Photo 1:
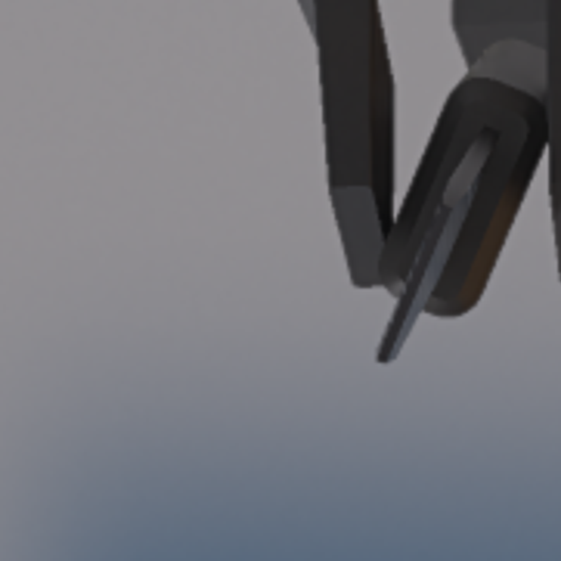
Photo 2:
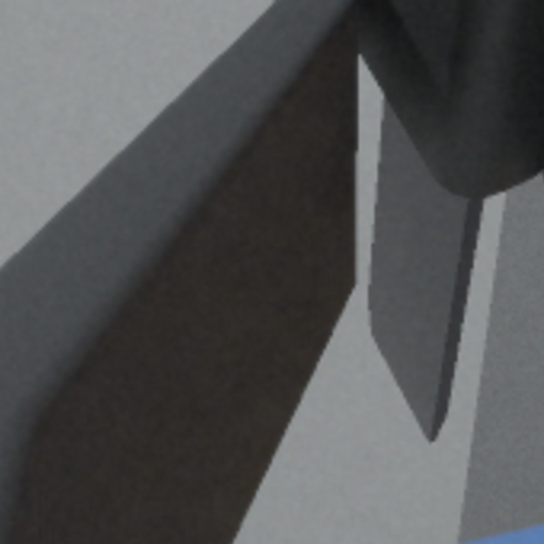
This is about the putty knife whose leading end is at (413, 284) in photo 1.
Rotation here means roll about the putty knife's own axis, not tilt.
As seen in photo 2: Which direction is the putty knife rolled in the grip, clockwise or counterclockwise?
counterclockwise

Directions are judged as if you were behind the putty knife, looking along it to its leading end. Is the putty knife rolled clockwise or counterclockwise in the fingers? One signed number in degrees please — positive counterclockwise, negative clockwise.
25

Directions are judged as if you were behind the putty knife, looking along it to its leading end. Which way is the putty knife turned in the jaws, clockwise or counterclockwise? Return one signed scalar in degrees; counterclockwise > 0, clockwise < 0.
25

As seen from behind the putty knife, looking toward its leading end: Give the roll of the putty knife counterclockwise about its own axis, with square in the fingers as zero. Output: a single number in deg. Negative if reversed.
25
